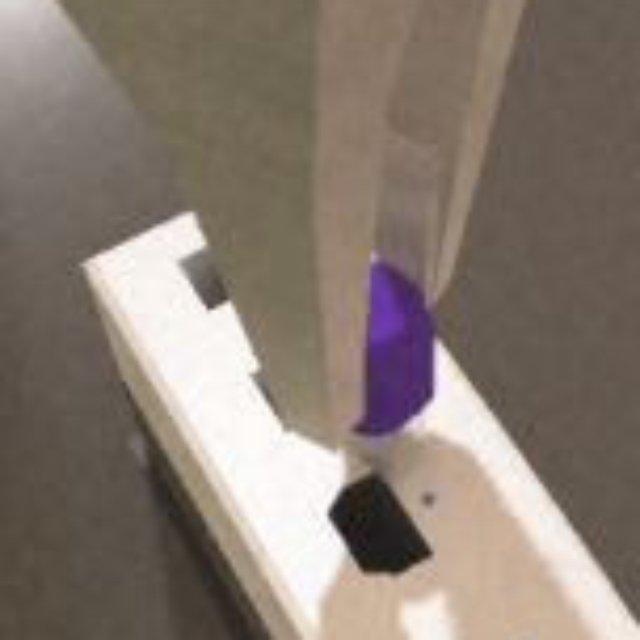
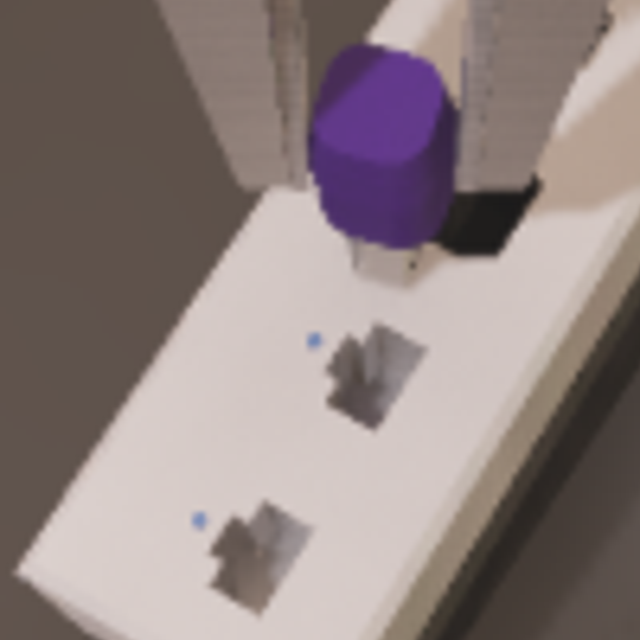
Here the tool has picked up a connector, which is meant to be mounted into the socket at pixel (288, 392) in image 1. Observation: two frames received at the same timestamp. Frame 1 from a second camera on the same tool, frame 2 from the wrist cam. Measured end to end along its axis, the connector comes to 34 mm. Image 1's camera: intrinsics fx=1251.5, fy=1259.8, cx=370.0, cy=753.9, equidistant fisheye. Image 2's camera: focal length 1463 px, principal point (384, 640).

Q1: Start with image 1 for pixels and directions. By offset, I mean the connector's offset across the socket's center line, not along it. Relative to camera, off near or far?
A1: Near
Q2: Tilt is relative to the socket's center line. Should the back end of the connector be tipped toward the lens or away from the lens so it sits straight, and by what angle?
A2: Toward the lens, 3.3°
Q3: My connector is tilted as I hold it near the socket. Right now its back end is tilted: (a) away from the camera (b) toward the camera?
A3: a
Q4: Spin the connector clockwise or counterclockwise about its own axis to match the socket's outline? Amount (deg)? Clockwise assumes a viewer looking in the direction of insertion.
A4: 13.2° clockwise
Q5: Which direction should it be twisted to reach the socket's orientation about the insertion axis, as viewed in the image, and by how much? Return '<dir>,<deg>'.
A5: clockwise,13.2
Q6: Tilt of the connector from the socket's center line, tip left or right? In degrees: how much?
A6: 1.5° right
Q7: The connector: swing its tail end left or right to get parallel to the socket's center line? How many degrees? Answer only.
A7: 1.5° right
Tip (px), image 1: (381, 450)
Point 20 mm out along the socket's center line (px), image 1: (276, 314)
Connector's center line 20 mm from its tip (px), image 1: (374, 367)
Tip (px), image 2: (395, 241)
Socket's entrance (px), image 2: (376, 376)
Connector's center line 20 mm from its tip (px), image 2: (386, 166)
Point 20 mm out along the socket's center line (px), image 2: (370, 307)
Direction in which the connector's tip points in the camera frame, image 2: [0.06, 0.14, 0.99]
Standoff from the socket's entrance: 0.5 mm
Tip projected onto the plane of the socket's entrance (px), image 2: (395, 243)
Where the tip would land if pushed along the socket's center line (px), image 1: (381, 452)
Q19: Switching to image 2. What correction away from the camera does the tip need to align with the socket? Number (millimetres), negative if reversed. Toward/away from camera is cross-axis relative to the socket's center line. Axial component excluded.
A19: -17.0
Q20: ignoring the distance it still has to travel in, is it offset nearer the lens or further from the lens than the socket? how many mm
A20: further from the lens, 17.0 mm
